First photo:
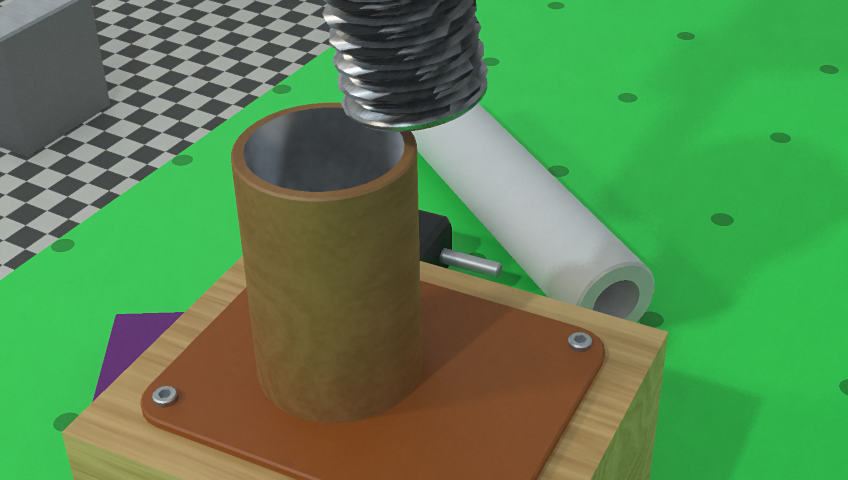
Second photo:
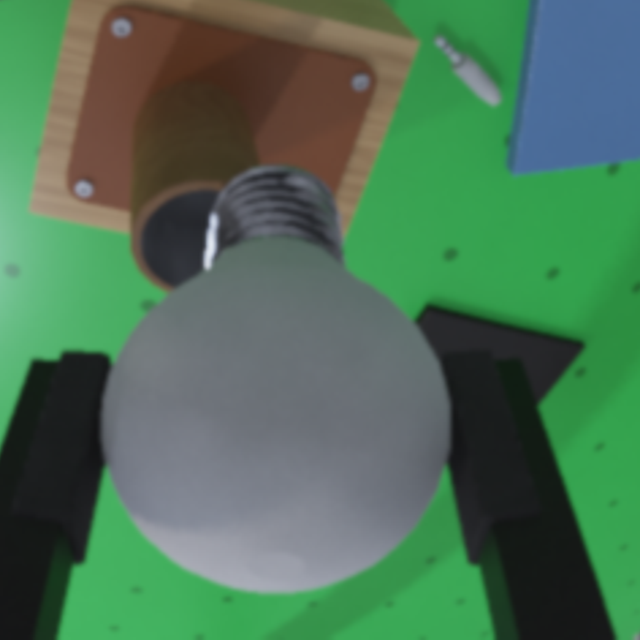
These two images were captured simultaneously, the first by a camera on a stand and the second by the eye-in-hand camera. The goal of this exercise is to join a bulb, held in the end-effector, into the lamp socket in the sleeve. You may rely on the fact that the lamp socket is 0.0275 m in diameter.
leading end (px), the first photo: [416, 97]
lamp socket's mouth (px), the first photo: [324, 147]
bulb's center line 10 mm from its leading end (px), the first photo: [406, 45]
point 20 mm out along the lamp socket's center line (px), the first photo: [316, 41]
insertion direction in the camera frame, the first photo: [0.02, 0.81, 0.58]
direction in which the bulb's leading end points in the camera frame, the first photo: [0.16, 0.82, 0.55]
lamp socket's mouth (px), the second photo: [204, 243]
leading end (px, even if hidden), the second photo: [276, 215]
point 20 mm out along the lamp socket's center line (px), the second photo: [212, 303]
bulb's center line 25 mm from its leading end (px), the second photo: [276, 293]
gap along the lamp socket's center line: 5.5 mm
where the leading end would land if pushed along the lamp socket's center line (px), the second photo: [272, 201]
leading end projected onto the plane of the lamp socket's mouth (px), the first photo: [417, 125]
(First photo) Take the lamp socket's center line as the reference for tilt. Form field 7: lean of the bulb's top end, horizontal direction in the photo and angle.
Left, 8°
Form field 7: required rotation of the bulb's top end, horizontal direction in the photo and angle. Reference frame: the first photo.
Right, 8°
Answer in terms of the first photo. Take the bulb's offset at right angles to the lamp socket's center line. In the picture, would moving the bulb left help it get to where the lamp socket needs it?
Yes
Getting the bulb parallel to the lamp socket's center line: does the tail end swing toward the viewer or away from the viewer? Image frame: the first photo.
toward
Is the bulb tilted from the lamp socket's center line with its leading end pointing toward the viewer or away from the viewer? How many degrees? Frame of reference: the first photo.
2° toward
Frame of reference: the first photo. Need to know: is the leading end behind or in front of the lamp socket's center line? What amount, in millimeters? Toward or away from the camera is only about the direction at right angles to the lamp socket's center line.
6.1 mm behind
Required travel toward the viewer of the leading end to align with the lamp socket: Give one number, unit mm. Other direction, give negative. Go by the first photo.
6.1
